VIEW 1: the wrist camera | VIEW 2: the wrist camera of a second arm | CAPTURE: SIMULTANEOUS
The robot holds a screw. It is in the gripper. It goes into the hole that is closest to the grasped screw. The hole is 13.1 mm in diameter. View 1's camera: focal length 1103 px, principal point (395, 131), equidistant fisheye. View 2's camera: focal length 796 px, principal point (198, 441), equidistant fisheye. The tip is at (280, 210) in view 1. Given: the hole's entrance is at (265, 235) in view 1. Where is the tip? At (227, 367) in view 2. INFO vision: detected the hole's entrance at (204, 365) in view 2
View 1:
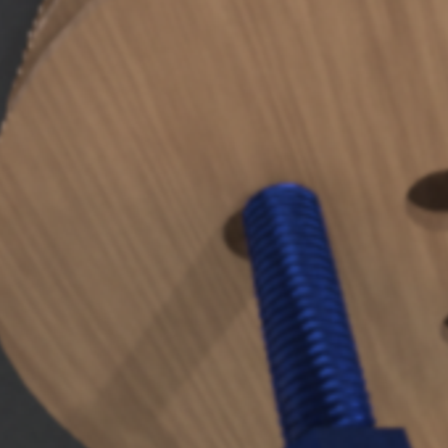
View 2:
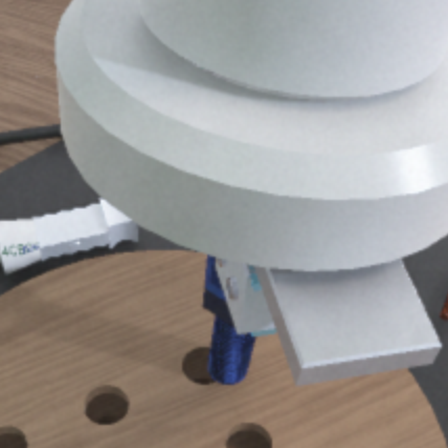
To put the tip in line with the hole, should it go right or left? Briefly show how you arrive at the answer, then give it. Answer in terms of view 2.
Tip at (227, 367), hole at (204, 365)
Gap along the axis ≈ 1.0 mm
Pushed straight in, it lands at (227, 369)
Its miss has a component of 23.3 px right
Scale that way ≈ 3.45 px/mm
Offset = 23.3 / 3.45 = 6.8 mm
Answer: left
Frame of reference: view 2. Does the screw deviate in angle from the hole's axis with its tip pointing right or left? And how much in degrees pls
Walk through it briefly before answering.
Tip at (227, 367)
20 mm back along its center line: (233, 336)
If it were straight, that would be at (231, 326)
The difference has a component of 3.1 px right
At about 3.76 px/mm, that's 3.1 / 3.76 = 0.8 mm
Its tail end leans asin(0.8 / 20) = 2° that way, so its tip points left
Answer: left, 2 degrees
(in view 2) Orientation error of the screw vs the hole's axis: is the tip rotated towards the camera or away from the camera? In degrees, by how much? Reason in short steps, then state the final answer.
If it were straight, the screw would be seen about 33° from end-on
It's seen about 24° from end-on
Its tail end leans 33 - 24 = 9° towards the camera, so its tip points away from the camera
Answer: away, 9 degrees
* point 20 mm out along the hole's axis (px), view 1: (262, 339)
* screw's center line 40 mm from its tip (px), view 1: (330, 438)
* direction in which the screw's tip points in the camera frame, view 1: [-0.22, -0.65, 0.73]
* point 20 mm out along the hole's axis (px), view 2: (206, 324)
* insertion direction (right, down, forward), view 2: [-0.02, 0.46, 0.89]
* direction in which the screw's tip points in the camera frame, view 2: [-0.05, 0.32, 0.95]
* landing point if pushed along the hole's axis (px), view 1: (281, 205)
